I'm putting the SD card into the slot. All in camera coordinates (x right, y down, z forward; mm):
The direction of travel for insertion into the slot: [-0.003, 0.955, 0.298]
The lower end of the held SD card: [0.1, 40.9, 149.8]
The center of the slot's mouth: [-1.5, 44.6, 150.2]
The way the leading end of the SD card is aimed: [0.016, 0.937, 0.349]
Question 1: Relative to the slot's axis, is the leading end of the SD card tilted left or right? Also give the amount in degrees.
right, 1.1°
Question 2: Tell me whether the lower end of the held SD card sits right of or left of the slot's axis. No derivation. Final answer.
right
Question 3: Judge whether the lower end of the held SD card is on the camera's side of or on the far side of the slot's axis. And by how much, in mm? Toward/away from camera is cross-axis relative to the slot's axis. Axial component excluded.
far side, 0.7 mm
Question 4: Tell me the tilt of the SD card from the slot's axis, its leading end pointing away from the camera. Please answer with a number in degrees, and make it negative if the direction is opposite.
3.1
